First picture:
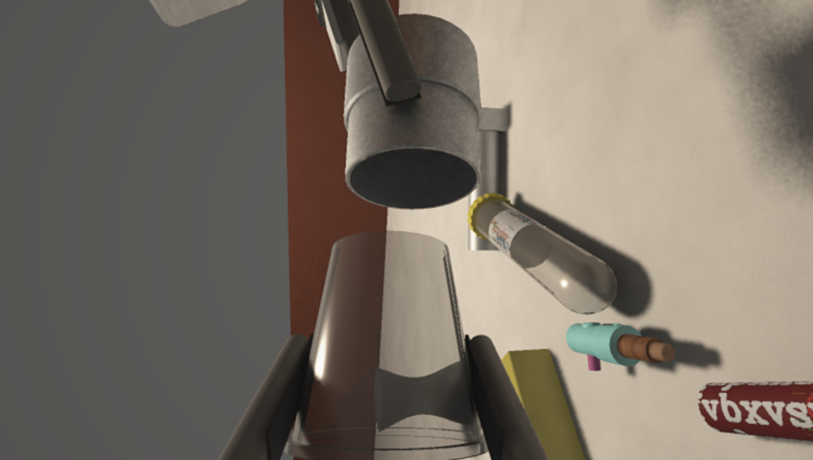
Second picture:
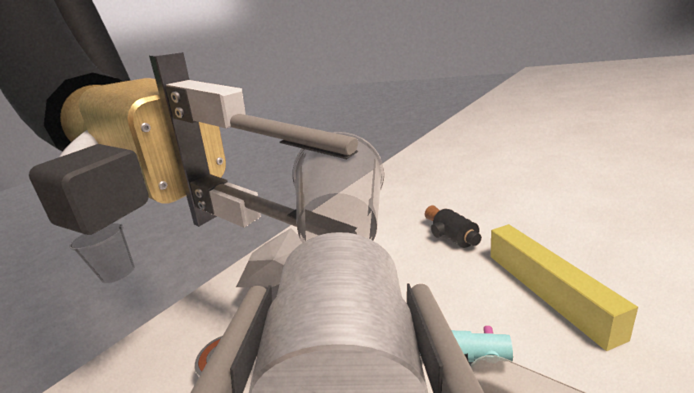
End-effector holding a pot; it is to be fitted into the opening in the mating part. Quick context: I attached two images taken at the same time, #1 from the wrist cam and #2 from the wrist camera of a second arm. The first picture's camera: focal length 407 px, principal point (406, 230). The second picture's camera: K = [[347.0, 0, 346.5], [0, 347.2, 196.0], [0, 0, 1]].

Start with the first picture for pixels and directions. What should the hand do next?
Move the pot 6 mm right. Then slide it straight in.
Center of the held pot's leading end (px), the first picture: (390, 251)
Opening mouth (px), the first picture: (413, 182)
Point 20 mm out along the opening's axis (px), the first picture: (413, 250)
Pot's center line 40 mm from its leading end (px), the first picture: (388, 420)
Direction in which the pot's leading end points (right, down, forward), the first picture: [0.00, -0.93, 0.36]
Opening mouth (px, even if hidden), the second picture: (339, 278)
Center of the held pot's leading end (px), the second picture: (337, 228)
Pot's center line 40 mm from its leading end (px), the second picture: (338, 180)
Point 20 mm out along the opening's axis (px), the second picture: (340, 242)
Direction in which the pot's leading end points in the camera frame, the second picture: [0.01, 0.49, -0.87]
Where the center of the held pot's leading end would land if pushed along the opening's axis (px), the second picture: (336, 264)
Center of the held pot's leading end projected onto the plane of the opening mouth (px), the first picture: (392, 180)
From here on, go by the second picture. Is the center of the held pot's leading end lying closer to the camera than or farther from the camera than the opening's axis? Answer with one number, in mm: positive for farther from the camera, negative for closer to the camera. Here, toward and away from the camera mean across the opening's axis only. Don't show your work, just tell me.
-6
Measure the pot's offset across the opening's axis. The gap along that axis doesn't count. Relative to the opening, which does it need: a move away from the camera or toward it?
away
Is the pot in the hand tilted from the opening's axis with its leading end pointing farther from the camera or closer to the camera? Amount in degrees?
0 degrees
